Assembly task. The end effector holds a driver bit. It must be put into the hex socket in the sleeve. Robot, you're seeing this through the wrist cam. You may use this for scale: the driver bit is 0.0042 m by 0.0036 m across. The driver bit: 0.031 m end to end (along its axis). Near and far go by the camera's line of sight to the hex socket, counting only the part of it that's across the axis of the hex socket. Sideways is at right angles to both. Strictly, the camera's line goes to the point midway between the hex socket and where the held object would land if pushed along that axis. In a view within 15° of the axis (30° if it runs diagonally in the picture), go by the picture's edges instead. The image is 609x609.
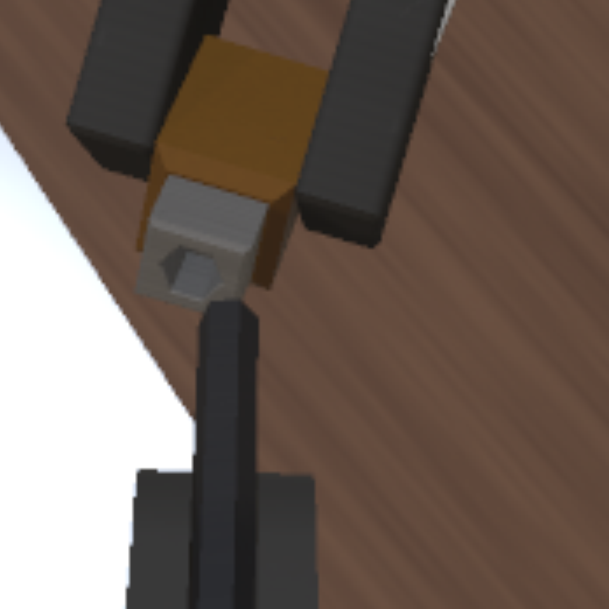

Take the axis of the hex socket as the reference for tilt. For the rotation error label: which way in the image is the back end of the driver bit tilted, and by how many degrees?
Right, 12°

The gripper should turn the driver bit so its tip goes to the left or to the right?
So the tip goes to the right.

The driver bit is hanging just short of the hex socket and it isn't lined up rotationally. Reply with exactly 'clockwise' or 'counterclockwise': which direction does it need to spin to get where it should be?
clockwise

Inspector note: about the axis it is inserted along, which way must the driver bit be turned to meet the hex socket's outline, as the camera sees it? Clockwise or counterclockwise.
clockwise

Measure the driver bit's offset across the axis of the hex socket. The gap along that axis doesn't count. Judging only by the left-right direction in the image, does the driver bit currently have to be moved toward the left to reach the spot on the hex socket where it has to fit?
Yes
